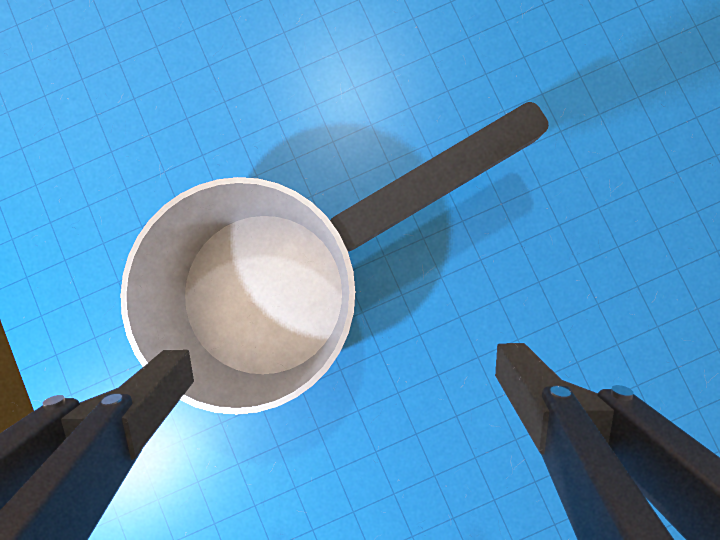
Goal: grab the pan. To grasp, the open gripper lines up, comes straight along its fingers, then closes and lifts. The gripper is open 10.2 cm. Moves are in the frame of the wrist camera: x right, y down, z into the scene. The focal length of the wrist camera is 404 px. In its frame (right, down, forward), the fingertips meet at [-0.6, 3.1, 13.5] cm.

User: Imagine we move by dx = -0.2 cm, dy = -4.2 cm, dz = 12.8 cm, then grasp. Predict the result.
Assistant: It swings in the fingers, since they grip too far from its center of mass.

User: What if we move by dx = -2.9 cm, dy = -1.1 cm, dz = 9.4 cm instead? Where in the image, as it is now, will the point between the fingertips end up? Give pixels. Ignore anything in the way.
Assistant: [299, 305]

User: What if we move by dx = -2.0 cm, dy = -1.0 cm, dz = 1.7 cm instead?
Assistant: [290, 327]
